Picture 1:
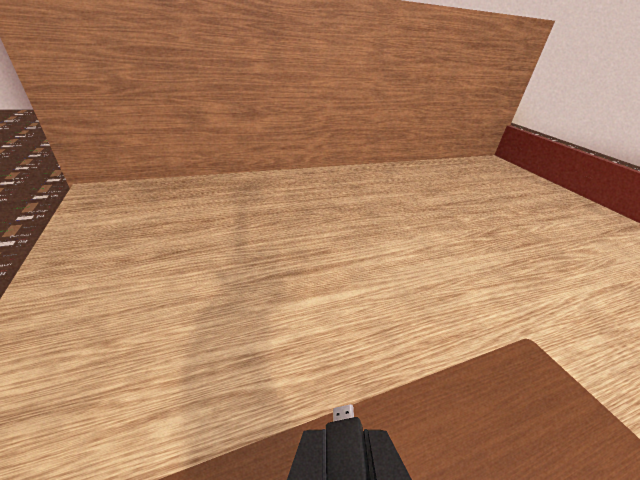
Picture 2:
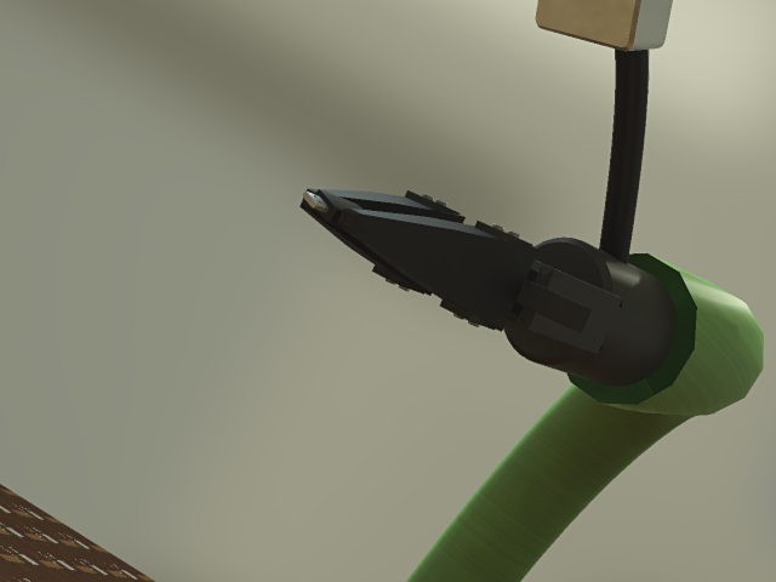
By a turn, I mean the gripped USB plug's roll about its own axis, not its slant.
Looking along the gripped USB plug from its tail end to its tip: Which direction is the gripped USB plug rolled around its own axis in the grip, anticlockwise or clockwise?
anticlockwise
